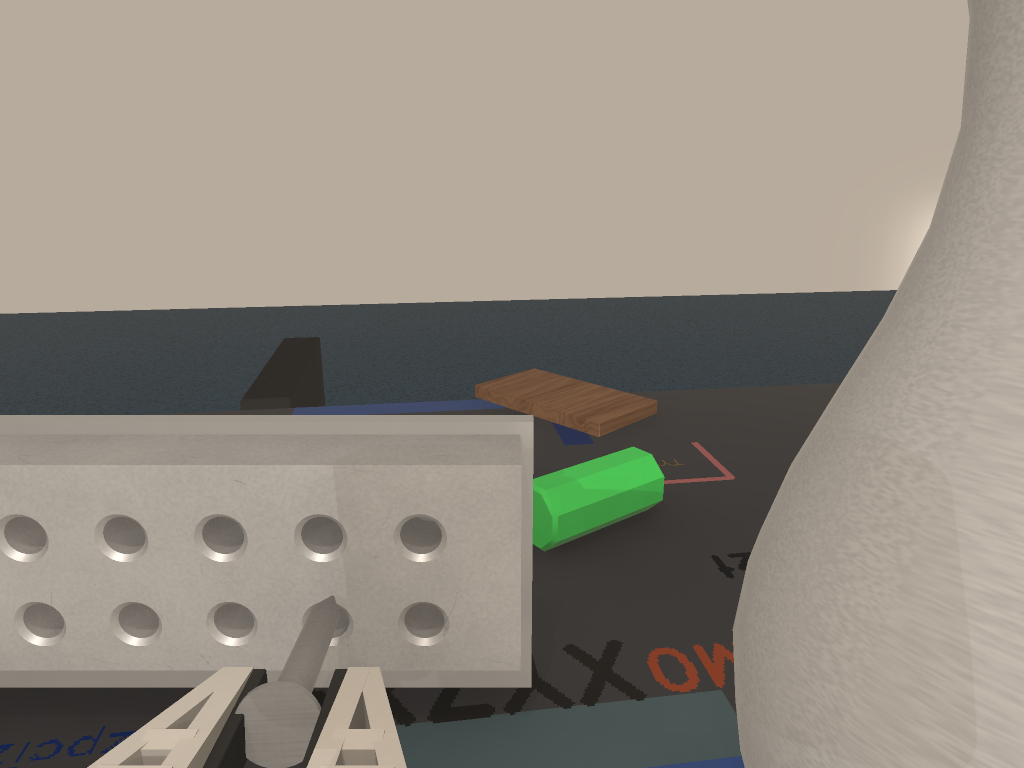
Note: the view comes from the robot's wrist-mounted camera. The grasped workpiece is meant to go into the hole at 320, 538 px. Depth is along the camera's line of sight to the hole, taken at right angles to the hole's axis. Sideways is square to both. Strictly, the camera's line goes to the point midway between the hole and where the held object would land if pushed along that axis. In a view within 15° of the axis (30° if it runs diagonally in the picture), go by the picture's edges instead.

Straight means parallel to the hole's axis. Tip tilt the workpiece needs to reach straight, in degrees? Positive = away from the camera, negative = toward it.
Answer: -11.6°

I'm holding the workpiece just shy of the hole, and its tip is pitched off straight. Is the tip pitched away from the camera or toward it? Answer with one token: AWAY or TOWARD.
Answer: AWAY

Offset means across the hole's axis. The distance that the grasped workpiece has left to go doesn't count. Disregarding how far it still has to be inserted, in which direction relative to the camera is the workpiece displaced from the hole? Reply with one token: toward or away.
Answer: away

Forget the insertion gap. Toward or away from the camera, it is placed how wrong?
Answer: Too far away from the camera

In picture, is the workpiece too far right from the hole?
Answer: Yes

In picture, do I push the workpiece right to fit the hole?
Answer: No
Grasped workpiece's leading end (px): (332, 597)
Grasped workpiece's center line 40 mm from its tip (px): (282, 714)
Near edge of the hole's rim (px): (328, 521)
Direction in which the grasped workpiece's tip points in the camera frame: [-0.08, -0.10, 0.99]
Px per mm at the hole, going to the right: 5.2
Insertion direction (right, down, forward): [0.00, -0.28, 0.96]
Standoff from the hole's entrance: 1.4 mm
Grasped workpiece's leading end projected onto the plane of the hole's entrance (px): (334, 593)
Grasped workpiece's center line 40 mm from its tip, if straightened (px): (263, 762)
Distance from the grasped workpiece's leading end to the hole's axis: 12.3 mm
